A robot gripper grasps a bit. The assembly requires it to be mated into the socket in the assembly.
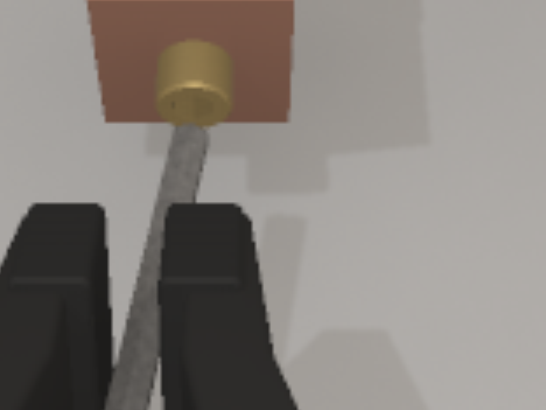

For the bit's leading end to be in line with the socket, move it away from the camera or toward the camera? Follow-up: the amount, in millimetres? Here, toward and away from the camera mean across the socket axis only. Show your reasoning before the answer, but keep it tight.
Tip at x=191, y=133, socket at x=193, y=108
Gap along the axis ≈ 3.5 mm
Pushed straight in, it lands at x=192, y=109
Its miss has a component of 0.2 px away from the camera
Scale that way ≈ 5.09 px/mm
Offset = 0.2 / 5.09 = 0.0 mm
Answer: 0.0 mm

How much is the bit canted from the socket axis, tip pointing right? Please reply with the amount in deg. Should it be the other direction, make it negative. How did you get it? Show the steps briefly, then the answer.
Tip at x=191, y=133
30 mm back along its center line: x=137, y=366
If it were straight, that would be at x=185, y=370
The difference has a component of 48.8 px left
At about 9.68 px/mm, that's 48.8 / 9.68 = 5.0 mm
Its rear end leans asin(5.0 / 30) = 10° that way, so its tip points right
Answer: 10

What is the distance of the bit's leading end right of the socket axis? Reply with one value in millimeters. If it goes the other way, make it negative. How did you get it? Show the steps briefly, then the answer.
Tip at x=191, y=133, socket at x=193, y=108
Gap along the axis ≈ 3.5 mm
Pushed straight in, it lands at x=192, y=109
Its miss has a component of 1.3 px left
Scale that way ≈ 8.57 px/mm
Offset = 1.3 / 8.57 = 0.2 mm
Answer: -0.2

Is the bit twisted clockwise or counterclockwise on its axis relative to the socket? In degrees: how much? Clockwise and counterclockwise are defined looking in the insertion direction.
Hard to tell from this view: probably between 5° clockwise and 30° counterclockwise. A closer look or another angle would help.
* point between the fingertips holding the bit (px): x=140, y=302
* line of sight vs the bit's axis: 55°
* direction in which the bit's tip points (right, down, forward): [0.17, -0.83, 0.53]
